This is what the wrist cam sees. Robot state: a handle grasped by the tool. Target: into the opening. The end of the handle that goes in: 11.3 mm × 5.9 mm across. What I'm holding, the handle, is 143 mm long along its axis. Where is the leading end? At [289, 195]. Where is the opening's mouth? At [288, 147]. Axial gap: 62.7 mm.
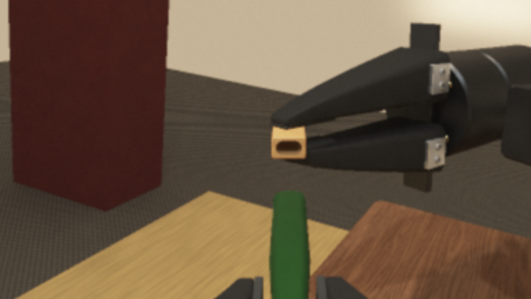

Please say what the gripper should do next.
It's lined up and straight, so push it straight in.
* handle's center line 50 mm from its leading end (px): [289, 259]
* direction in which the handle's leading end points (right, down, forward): [-0.05, -0.22, 0.97]
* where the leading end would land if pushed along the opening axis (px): [289, 148]
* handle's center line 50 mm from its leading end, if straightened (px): [289, 259]
